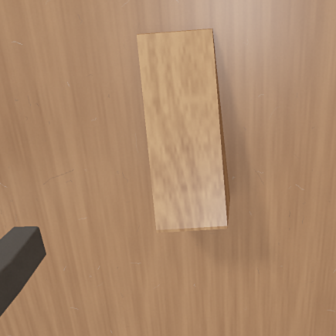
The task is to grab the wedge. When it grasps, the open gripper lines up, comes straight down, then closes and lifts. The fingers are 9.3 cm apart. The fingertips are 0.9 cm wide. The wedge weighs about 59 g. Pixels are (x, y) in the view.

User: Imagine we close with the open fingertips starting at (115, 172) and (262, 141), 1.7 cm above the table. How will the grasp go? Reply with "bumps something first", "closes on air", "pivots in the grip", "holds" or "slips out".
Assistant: holds
